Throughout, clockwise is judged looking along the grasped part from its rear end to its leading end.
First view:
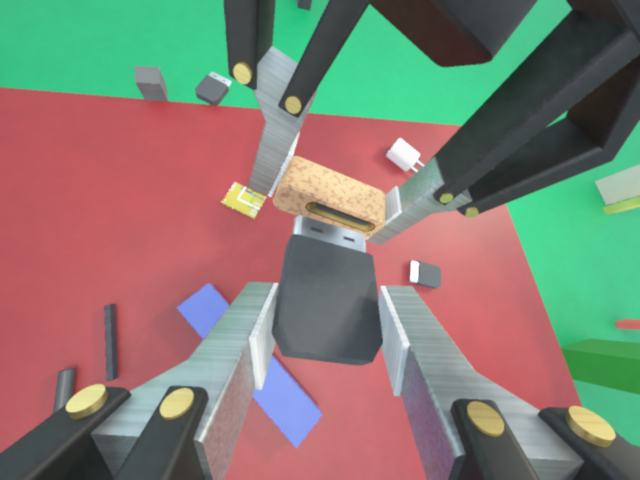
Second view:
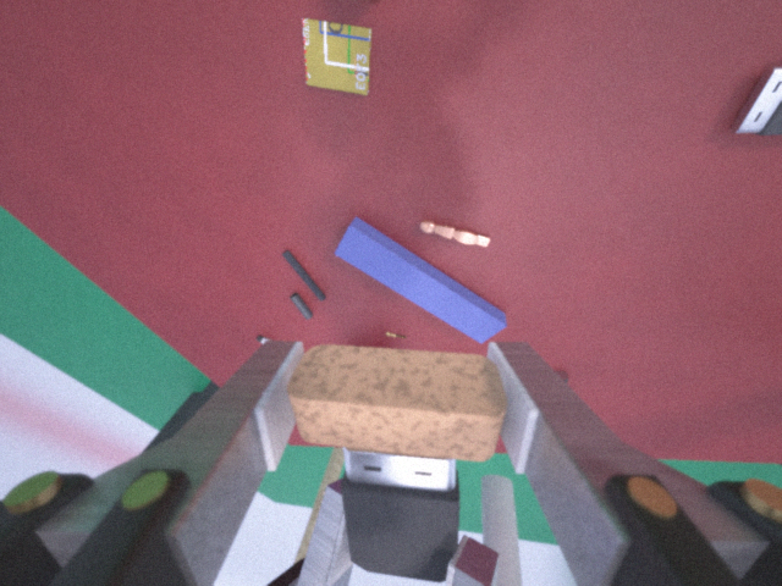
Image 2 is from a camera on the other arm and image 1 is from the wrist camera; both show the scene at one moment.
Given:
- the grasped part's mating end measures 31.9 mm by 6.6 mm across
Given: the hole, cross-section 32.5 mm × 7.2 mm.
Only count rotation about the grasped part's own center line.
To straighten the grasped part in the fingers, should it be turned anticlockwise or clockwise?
Anticlockwise

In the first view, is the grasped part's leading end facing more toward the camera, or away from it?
Away

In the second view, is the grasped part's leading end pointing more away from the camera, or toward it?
Toward

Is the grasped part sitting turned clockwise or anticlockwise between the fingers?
Clockwise
